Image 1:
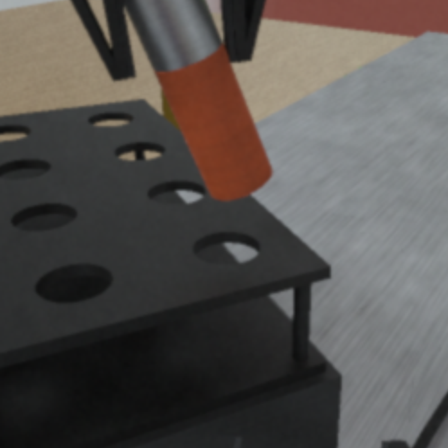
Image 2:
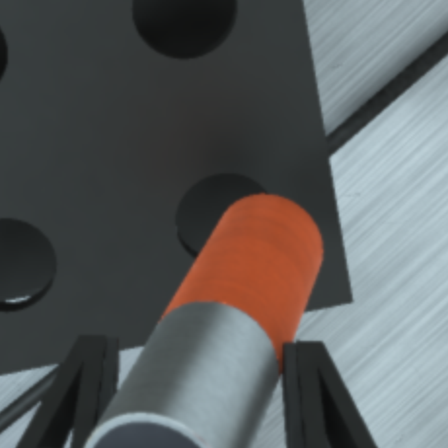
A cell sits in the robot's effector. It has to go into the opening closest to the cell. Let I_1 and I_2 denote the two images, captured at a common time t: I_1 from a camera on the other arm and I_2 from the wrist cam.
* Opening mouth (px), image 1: (226, 247)
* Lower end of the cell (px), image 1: (241, 182)
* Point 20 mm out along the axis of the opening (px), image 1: (224, 181)
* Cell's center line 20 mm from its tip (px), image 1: (214, 118)
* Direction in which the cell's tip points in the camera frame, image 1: [0.31, 0.80, 0.52]
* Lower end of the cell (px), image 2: (269, 244)
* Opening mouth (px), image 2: (225, 220)
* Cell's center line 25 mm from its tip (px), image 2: (235, 316)
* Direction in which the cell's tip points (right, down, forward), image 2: [0.28, -0.21, 0.94]
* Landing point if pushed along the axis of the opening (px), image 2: (255, 201)
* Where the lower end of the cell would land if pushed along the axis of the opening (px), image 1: (242, 239)

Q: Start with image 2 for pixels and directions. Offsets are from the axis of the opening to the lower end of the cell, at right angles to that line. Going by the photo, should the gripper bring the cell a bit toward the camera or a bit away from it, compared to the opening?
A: A bit away from the camera, 2.0 mm.

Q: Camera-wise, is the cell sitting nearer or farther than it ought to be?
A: nearer

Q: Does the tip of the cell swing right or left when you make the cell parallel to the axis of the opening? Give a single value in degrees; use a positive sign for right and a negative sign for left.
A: -19

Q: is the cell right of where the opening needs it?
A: yes

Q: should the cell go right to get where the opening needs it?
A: no
